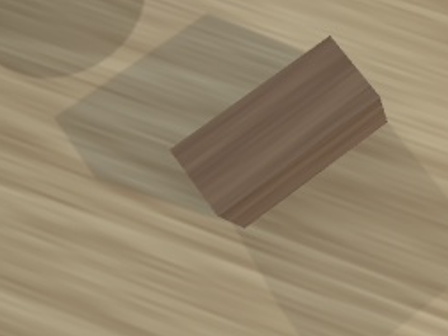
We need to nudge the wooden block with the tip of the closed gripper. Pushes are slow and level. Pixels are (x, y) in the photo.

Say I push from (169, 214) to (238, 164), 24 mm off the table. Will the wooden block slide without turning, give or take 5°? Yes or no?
Yes

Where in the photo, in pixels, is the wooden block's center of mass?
(286, 134)

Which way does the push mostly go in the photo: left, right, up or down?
right
